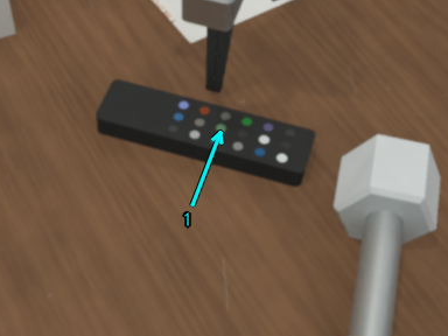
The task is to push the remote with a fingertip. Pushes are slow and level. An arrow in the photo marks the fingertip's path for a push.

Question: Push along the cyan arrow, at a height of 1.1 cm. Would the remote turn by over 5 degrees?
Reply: Yes
